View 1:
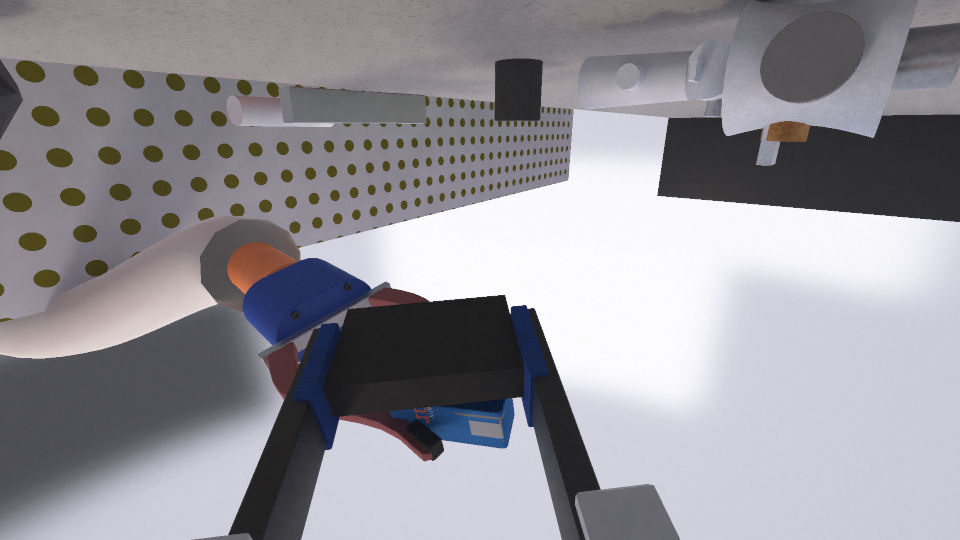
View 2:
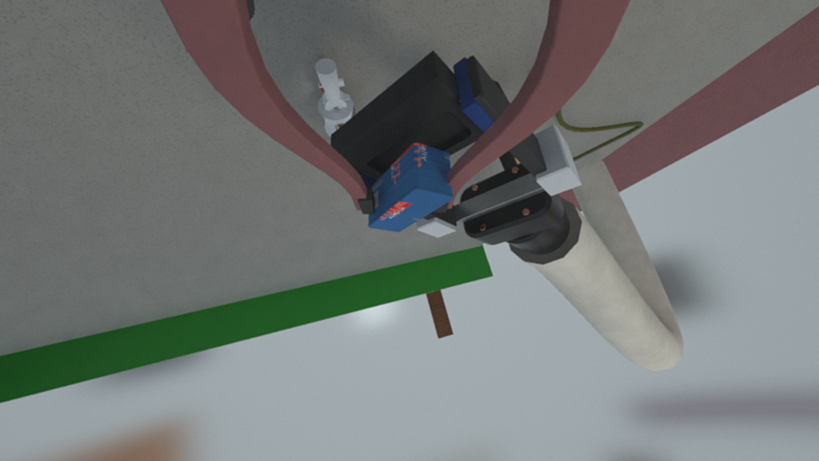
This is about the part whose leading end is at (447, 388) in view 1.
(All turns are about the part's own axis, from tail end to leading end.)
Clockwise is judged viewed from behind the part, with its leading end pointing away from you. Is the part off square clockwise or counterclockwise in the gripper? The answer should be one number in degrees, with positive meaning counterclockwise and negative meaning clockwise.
-29

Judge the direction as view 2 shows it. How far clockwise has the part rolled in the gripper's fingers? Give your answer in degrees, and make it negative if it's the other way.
29

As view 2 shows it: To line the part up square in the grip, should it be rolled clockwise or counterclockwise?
Counterclockwise
